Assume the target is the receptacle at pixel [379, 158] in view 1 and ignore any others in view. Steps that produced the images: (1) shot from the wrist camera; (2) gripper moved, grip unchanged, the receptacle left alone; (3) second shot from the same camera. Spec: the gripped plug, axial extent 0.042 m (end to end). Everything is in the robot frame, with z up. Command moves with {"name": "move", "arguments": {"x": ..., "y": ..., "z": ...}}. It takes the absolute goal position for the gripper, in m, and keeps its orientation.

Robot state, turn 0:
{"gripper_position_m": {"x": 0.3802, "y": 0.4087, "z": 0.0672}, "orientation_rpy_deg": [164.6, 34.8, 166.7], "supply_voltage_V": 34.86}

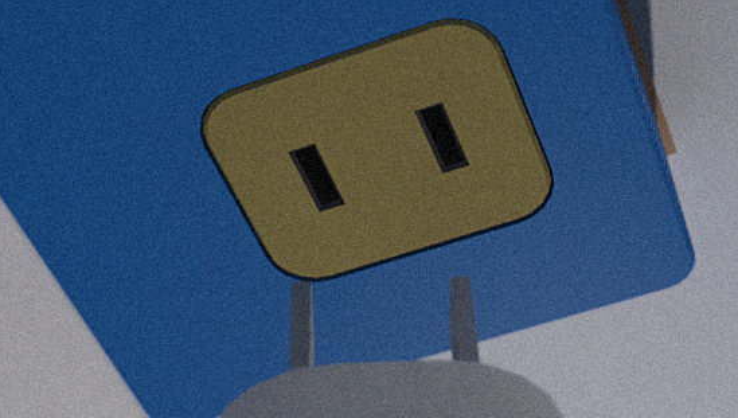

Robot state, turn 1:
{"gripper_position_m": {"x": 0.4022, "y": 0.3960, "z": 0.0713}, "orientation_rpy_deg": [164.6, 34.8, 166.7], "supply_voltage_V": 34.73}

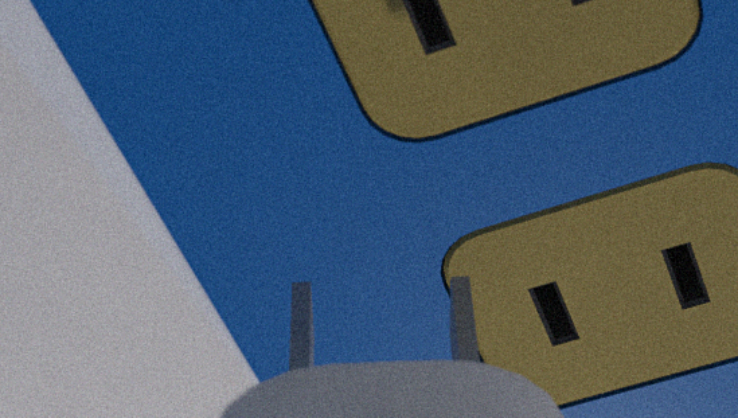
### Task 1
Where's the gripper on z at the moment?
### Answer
0.0713 m
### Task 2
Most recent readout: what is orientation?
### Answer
[164.6, 34.8, 166.7]
